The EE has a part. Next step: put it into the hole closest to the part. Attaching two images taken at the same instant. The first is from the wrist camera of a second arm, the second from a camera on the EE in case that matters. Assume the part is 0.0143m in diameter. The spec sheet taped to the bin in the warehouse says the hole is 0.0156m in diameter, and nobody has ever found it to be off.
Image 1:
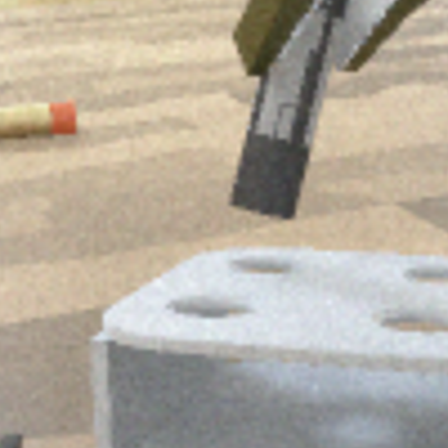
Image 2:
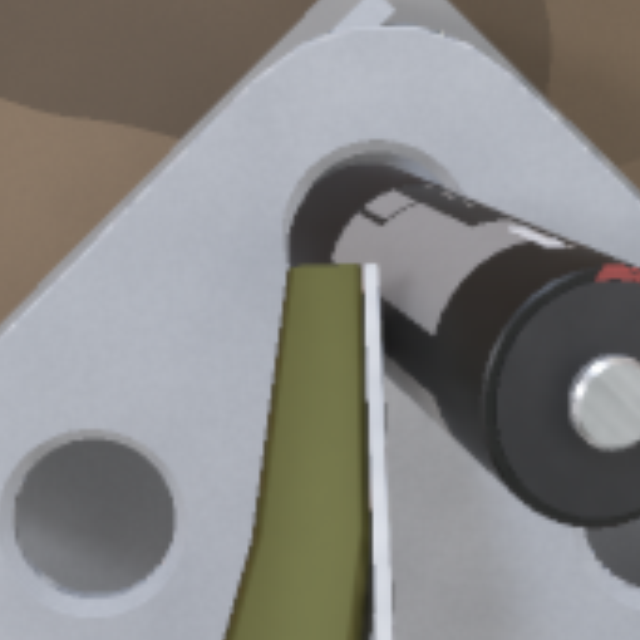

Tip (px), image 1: [261, 213]
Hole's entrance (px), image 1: [266, 264]
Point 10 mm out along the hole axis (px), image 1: [267, 218]
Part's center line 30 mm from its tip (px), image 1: [296, 68]
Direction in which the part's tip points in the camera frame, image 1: [-0.23, 0.93, 0.27]
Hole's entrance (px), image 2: [377, 235]
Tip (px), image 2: [366, 244]
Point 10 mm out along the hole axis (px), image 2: [377, 253]
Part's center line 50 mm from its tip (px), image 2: [608, 399]
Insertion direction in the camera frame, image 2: [0.00, -0.02, 1.00]
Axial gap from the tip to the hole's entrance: 11.0 mm
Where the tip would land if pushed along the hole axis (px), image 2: [367, 224]
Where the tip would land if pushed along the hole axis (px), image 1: [260, 264]
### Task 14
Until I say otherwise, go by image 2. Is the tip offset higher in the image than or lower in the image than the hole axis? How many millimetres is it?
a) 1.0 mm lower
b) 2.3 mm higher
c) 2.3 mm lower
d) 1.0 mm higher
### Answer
d
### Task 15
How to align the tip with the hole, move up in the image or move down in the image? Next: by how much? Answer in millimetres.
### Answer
Down, 1.0 mm
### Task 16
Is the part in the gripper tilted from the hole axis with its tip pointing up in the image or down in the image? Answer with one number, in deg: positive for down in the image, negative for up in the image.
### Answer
0
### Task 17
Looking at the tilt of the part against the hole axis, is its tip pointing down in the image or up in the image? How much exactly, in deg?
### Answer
0°
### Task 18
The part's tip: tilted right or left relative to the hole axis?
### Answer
Left
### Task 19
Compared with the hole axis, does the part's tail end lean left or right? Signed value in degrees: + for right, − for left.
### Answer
+15
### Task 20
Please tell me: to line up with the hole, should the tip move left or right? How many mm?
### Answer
Right, 0.9 mm
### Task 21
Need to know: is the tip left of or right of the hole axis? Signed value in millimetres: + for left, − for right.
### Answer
+0.9
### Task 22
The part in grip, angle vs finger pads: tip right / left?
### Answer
Left
